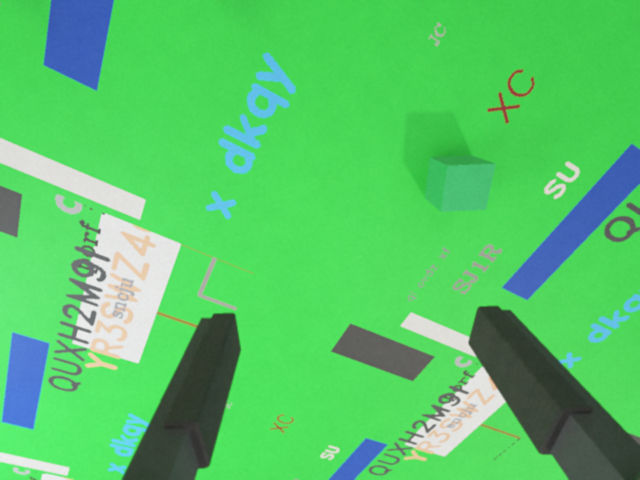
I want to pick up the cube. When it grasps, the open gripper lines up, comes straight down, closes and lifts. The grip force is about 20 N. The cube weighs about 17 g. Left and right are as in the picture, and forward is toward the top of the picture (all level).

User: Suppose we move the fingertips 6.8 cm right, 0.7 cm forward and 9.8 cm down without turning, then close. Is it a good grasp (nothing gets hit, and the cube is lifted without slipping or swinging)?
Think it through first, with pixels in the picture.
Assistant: Open fingertips: [381, 210] and [504, 207]
Their height above the table: 1.3 cm
Way in: clear.
The fingers overlap it by 1.4 cm from their tips.
Width at the pads: 2.6 cm
Once gripped, the pads press on it head-on.
Weight: about 17 g
Center of mass: [456, 182], 1.3 cm horizontally from the middle of where it's gripped
The pads can hold that.
Answer: Yes.

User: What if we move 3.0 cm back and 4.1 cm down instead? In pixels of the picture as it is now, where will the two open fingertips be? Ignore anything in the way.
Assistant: [263, 320] and [419, 316]

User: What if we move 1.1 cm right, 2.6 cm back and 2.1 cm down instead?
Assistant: [282, 345] and [460, 339]

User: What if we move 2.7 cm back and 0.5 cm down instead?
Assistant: [249, 378] and [450, 371]

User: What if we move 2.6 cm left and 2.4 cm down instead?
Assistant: [186, 291] and [380, 286]
